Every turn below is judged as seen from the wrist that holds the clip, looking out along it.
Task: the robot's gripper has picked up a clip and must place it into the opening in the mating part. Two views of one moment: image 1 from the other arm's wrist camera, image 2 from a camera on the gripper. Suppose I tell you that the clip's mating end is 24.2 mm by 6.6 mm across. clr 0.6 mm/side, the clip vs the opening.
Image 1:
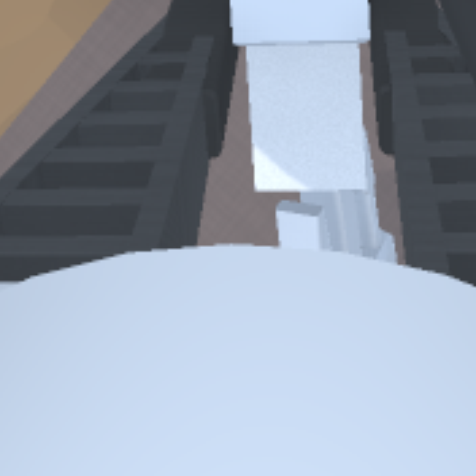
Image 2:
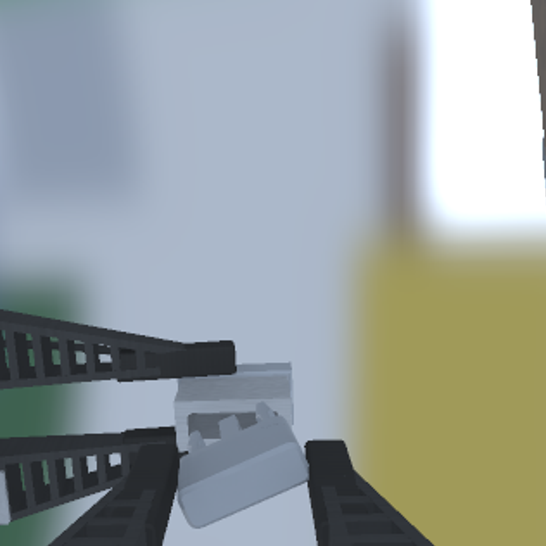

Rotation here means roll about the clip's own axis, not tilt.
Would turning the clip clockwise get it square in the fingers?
yes
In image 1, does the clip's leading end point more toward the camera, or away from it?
toward
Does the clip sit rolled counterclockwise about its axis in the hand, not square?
yes
